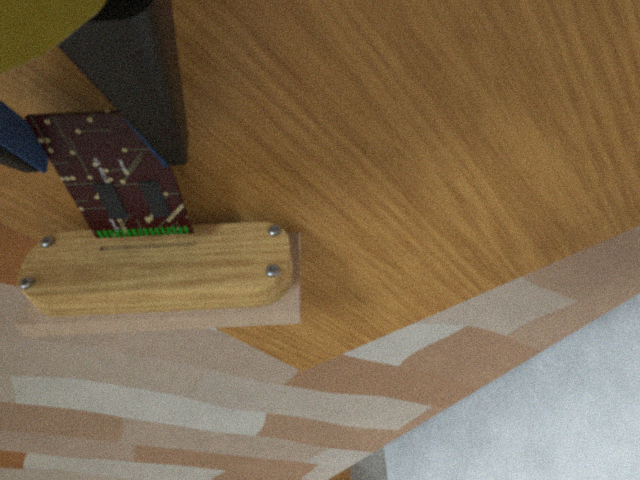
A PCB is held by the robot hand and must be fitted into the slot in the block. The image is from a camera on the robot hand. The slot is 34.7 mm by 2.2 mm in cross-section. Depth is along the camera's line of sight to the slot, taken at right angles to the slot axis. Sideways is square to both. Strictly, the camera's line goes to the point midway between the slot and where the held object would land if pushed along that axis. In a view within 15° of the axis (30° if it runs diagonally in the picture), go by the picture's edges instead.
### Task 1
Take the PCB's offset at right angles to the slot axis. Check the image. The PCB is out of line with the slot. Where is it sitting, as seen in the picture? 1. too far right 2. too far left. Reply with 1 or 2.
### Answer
1
